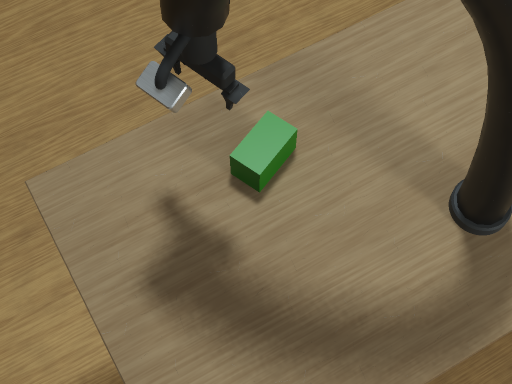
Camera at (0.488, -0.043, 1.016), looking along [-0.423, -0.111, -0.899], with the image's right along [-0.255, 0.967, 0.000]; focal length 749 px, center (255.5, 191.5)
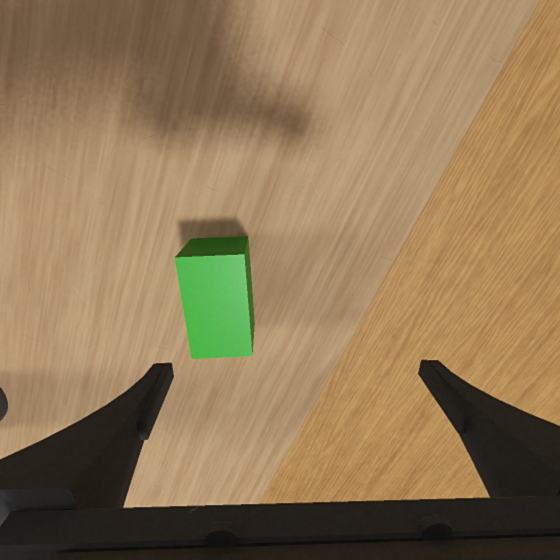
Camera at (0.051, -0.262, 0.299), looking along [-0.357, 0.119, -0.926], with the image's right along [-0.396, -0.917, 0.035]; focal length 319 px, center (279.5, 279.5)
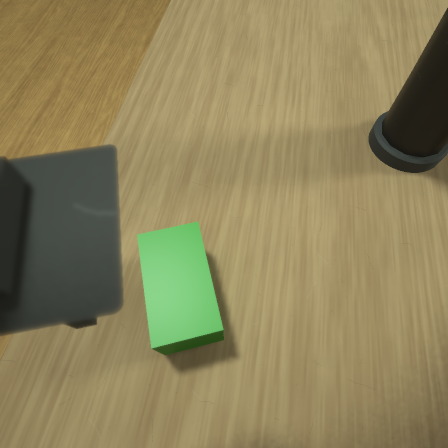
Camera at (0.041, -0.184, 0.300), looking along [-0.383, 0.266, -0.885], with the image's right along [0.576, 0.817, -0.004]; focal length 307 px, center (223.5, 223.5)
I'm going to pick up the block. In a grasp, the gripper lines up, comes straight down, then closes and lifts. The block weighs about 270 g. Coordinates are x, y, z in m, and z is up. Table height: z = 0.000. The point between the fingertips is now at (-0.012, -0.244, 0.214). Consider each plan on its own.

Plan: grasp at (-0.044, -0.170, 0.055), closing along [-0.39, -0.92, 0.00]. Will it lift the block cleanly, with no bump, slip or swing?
Yes

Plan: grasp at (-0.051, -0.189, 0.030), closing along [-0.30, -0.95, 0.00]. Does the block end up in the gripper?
No.

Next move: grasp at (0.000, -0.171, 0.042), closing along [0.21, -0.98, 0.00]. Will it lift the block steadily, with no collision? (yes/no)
no

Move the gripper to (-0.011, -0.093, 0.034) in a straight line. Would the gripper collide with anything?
Yes

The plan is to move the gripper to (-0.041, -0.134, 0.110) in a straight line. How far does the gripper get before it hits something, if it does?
All the way

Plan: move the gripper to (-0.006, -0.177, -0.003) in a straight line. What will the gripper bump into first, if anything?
The block

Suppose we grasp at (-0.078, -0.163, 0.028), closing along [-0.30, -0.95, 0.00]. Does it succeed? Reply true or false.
true

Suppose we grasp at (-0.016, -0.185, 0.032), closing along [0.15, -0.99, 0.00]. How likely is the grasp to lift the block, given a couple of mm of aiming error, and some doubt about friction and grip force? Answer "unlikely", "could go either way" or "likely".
could go either way

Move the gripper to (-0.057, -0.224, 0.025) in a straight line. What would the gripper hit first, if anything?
The block
